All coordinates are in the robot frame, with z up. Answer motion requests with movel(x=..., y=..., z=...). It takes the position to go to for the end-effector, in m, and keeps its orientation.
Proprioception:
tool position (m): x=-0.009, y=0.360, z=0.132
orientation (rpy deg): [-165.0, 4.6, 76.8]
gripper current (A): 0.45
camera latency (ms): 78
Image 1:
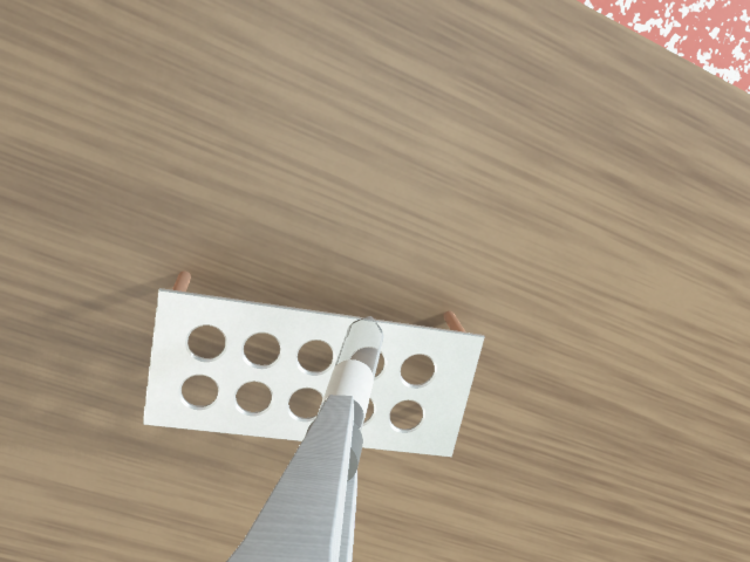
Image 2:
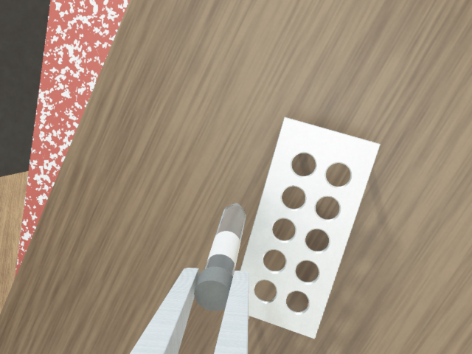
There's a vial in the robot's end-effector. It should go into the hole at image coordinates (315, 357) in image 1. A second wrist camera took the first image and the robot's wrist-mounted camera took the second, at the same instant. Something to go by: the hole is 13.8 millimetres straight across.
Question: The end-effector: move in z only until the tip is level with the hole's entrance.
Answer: movel(x=-0.009, y=0.360, z=0.108)
